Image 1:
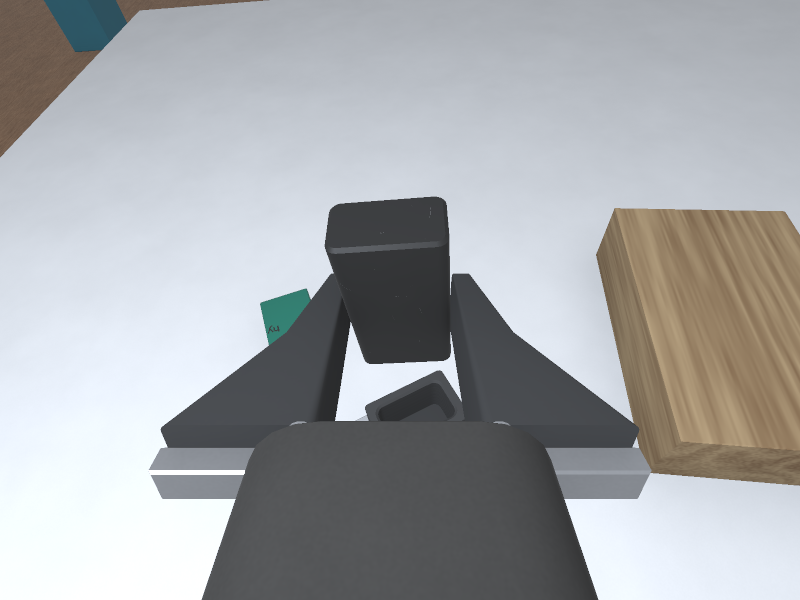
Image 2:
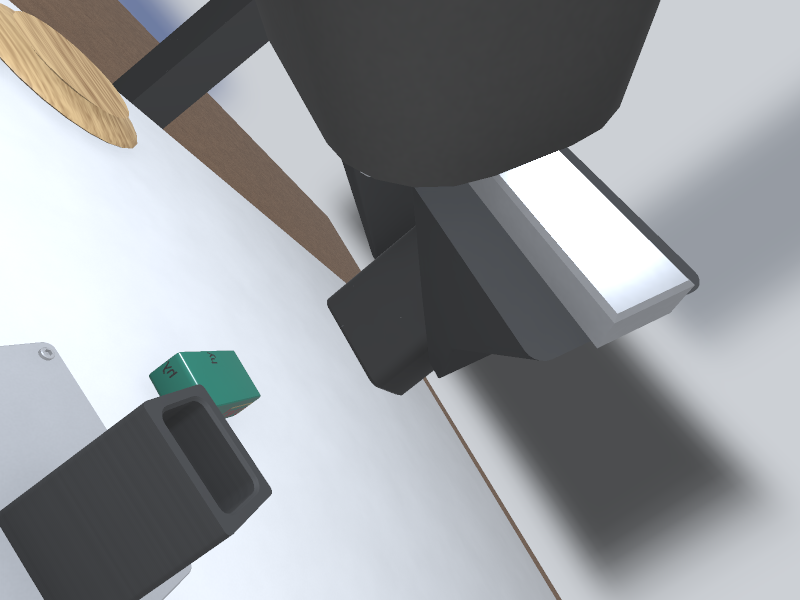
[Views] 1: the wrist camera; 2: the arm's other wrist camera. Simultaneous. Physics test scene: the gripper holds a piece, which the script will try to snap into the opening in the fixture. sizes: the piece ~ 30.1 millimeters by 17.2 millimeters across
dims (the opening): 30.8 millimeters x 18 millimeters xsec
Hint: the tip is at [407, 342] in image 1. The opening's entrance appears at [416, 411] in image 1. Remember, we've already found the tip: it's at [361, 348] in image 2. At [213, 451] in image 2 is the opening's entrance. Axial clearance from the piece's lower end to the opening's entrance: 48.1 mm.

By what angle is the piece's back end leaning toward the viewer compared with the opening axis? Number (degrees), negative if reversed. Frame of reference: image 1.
3
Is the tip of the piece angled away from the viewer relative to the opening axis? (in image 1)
Yes
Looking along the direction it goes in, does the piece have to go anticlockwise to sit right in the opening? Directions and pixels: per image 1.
Yes
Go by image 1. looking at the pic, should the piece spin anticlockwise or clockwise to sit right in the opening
anticlockwise
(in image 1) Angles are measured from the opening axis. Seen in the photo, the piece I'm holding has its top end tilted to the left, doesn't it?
Yes
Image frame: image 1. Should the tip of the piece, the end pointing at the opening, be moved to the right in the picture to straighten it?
No
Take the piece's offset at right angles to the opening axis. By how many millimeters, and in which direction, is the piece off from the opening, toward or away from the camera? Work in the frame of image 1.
4 mm away from the camera
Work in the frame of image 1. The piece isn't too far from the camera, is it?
Yes, it is.
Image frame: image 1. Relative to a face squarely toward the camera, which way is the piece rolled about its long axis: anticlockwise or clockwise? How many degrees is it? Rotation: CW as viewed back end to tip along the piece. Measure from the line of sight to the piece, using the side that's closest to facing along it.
8° clockwise
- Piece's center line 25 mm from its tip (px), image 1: [400, 301]
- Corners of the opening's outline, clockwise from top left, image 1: [375, 409], [437, 379], [458, 412], [393, 445]
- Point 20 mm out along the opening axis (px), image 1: [414, 389]
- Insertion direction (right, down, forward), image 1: [0.07, 0.62, 0.78]
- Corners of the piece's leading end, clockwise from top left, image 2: [324, 301], [353, 319], [399, 395], [372, 385]
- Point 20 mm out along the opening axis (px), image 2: [271, 409]
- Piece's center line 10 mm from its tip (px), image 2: [390, 325]
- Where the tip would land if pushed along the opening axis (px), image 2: [224, 448]
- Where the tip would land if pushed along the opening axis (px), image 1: [412, 401]
